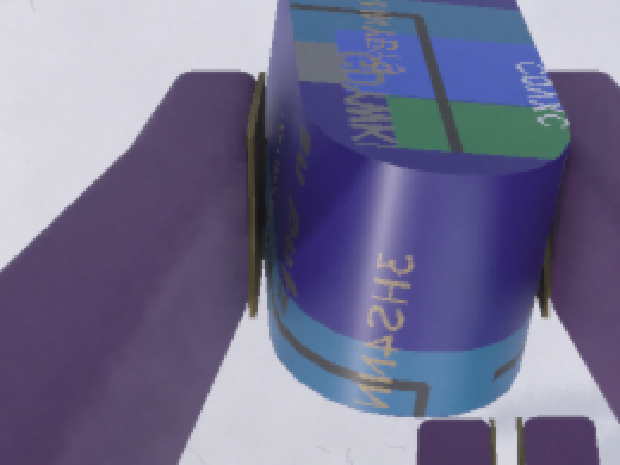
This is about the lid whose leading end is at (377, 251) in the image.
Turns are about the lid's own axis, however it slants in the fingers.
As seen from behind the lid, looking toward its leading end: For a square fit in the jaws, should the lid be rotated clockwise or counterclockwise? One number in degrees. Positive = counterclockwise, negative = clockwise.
-5
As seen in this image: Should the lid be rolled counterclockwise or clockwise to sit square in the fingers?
Clockwise
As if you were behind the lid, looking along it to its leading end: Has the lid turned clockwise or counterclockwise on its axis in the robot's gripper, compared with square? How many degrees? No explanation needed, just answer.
Counterclockwise, 5°
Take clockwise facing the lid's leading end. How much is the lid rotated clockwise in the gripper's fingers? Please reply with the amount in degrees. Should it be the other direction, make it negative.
5
